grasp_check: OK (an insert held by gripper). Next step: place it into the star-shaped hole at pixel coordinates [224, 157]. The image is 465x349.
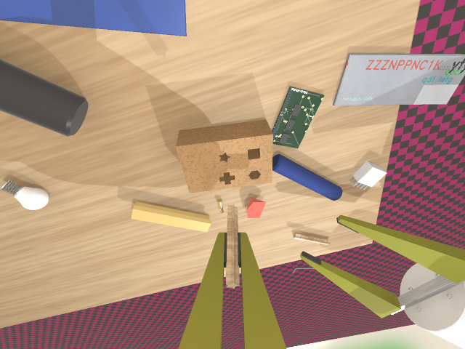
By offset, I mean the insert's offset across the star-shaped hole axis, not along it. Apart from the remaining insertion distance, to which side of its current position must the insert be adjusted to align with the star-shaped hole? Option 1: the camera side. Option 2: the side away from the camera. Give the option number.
1
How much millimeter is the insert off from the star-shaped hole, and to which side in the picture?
2.2 mm to the right
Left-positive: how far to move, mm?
2.2 mm
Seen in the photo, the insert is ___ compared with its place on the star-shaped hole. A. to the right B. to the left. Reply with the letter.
A
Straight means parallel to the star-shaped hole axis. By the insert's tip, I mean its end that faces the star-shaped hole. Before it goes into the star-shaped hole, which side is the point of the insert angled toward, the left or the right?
It's angled toward the right.
